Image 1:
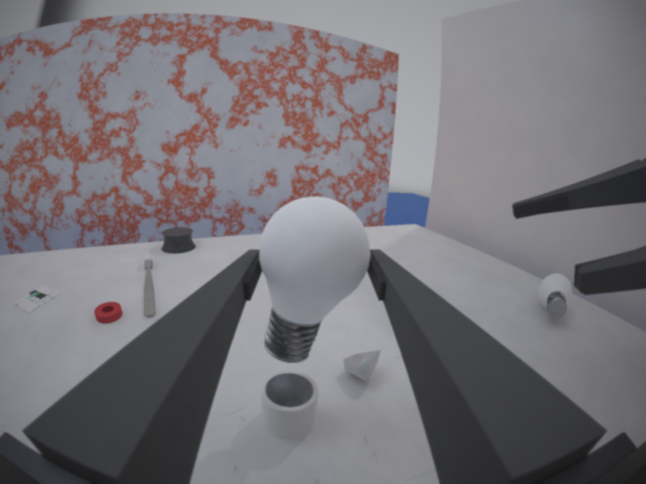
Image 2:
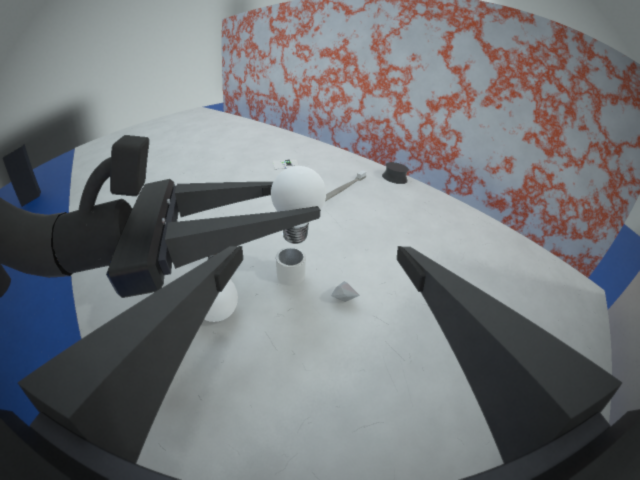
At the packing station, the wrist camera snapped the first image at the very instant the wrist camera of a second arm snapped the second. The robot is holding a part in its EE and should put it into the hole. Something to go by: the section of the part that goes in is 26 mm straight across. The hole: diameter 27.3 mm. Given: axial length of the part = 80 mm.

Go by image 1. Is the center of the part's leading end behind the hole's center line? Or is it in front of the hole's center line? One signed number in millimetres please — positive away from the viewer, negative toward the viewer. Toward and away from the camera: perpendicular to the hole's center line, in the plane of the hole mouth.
5

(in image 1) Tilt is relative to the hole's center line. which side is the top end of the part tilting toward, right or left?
right

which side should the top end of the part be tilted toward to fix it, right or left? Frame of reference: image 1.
left

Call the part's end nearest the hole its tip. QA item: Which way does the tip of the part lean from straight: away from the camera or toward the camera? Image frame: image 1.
The tip leans 2° away from the camera.

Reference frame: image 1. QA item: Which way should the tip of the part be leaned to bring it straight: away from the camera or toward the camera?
The tip should be leaned 2° toward the camera.
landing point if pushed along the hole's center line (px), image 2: [294, 254]
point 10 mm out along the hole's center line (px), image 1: [289, 377]

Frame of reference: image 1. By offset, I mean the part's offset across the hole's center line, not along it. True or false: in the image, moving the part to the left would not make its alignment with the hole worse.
False

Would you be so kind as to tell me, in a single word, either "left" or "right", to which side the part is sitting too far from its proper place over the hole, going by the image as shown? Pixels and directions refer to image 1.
left
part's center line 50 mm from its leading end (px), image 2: [298, 198]
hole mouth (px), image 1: [289, 389]
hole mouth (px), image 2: [290, 256]
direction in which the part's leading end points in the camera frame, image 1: [-0.26, 0.91, 0.32]
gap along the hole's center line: 27 mm
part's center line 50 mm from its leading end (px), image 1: [311, 263]
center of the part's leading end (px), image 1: [287, 347]
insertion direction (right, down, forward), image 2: [-0.07, 0.77, 0.63]
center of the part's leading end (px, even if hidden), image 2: [295, 235]
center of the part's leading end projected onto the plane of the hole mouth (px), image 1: [286, 382]
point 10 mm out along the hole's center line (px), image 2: [290, 249]

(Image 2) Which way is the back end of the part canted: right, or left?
It's canted right.

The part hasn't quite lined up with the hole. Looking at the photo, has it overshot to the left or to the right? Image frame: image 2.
It has overshot to the right.
